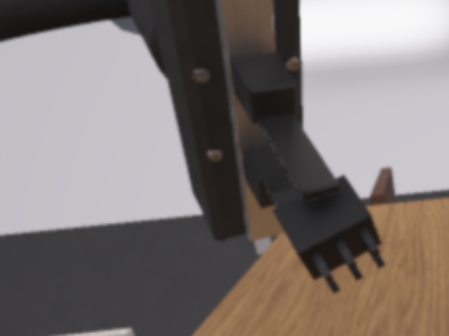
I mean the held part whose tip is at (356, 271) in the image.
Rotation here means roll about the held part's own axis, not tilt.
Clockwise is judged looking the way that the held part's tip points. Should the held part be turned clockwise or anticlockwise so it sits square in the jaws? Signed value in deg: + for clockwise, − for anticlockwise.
-19
